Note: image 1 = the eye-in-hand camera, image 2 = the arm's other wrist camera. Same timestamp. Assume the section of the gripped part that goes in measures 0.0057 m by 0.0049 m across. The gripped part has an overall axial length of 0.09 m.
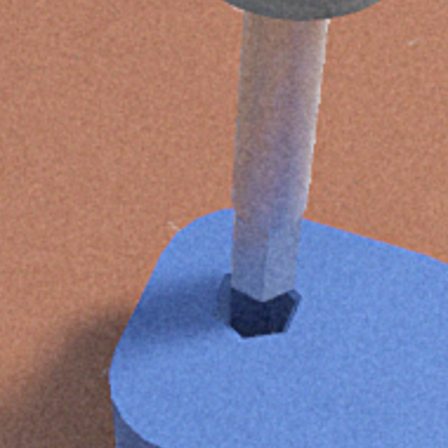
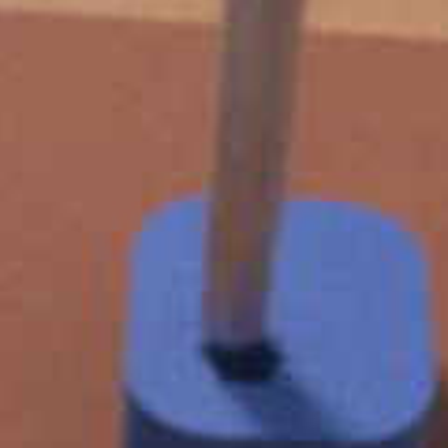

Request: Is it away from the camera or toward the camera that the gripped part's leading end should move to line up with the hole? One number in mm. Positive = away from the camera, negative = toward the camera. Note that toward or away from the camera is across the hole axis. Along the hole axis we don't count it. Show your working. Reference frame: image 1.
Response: Image 1: lower end at (262, 274), hole at (255, 303)
Image 2: lower end at (234, 327), hole at (244, 353)
Let g be the gap along the axis, d the offset away from image 1's camera, and s the offset to the right in image 1
s ≈ 0.5 mm
In image 1 it looks 2.2 mm out along the axis: 0.57 g + 0.82 d = 2.2
In image 2 it looks 1.9 mm out along the axis: 0.69 g - 0.28 d + 0.67 s = 1.9
Solving: g = 2.6 mm, d = 0.9 mm
=> -0.9
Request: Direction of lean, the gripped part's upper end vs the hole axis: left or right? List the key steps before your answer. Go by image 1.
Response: Lower end at (262, 274)
30 mm back along its center line: (286, 16)
If it were straight, that would be at (266, 11)
The difference has a component of 19.6 px right
At about 15.05 px/mm, that's 19.6 / 15.05 = 1.3 mm
Its upper end leans asin(1.3 / 30) = 2° that way, so its lower end points left
=> right
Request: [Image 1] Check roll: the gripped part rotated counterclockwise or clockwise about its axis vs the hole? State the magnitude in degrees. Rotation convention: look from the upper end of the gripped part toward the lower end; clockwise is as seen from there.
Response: counterclockwise, 20 degrees
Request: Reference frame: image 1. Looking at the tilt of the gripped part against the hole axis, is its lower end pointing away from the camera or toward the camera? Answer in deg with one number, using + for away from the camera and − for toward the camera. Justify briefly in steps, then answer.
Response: If it were straight, the gripped part would be seen about 36° from end-on
It's seen about 35° from end-on
Its upper end leans 36 - 35 = 1° toward the camera, so its lower end points away from the camera
=> 1
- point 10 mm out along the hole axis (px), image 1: (256, 227)
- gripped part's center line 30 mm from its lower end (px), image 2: (263, 4)
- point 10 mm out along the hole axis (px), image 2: (253, 261)
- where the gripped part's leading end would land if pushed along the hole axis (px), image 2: (232, 351)
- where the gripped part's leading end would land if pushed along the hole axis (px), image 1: (261, 294)
